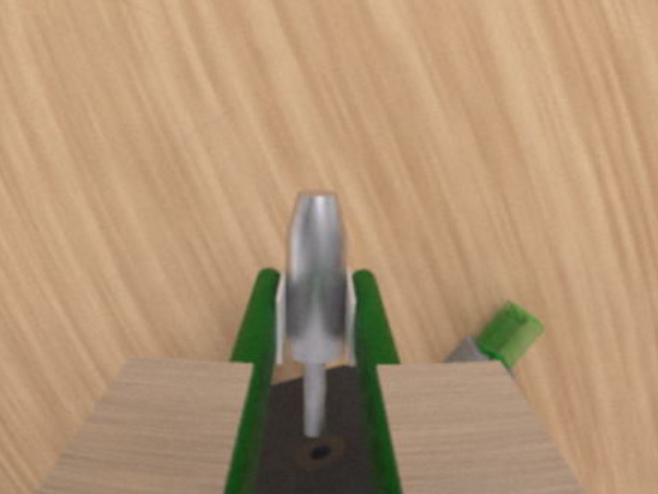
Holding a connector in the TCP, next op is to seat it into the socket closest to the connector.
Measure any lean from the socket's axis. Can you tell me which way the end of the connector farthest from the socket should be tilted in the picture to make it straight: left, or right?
Left
